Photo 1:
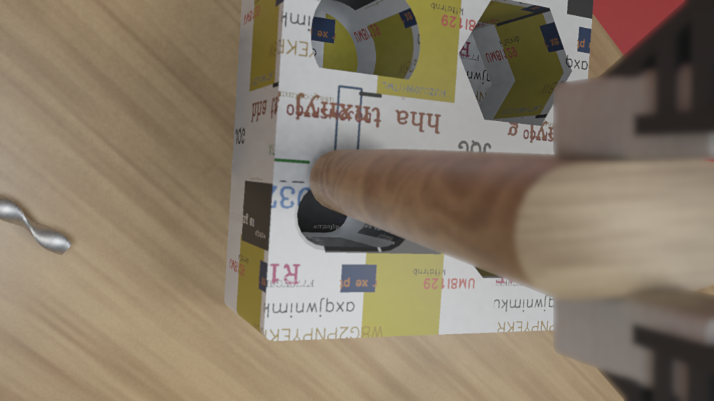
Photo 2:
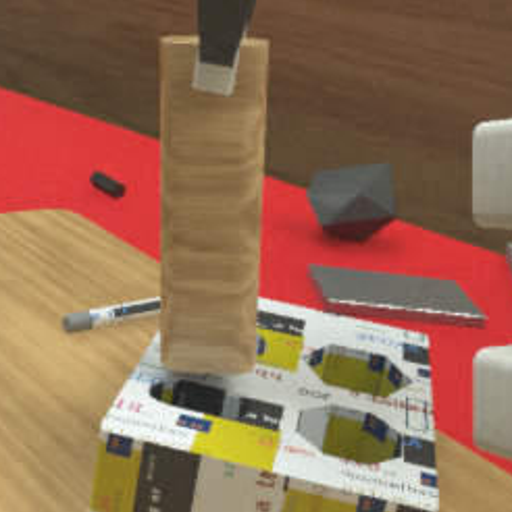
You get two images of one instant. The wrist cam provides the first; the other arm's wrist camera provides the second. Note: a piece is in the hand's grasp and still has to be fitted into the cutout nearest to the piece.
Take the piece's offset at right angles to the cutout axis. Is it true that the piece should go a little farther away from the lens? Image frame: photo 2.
No

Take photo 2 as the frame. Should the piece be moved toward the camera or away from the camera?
toward the camera

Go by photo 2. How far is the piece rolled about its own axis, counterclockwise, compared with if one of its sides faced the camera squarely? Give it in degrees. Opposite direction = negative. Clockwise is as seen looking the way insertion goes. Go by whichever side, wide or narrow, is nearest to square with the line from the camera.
-5.2

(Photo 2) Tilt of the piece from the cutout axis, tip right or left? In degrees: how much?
8.0 degrees right

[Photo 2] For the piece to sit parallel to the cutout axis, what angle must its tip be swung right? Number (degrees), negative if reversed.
-8.0

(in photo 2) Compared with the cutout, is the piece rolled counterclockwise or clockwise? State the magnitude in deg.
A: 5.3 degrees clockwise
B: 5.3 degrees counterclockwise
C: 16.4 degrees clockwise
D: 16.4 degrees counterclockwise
B

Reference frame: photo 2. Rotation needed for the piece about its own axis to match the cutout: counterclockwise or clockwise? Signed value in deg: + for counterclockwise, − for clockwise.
-5.3

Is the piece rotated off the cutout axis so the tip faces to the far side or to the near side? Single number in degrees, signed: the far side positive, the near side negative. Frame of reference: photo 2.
1.1

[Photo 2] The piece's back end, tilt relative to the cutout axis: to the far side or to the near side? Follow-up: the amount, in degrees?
1.1 degrees to the near side
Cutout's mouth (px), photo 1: (355, 216)
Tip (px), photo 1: (369, 179)
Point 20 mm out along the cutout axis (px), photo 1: (392, 223)
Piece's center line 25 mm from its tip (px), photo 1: (405, 185)
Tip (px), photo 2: (207, 362)
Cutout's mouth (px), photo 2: (198, 397)
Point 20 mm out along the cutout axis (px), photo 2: (209, 336)
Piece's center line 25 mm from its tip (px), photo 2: (208, 285)
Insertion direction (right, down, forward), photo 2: [-0.16, 0.92, 0.35]
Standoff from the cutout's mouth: 7.1 mm
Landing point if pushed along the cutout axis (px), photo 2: (203, 383)
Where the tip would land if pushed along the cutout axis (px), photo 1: (357, 178)

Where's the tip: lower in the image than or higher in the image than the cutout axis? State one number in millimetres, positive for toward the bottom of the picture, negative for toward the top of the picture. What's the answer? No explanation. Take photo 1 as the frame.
-9.4

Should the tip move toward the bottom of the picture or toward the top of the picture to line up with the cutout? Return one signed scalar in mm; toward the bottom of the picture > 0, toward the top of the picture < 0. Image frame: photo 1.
9.4
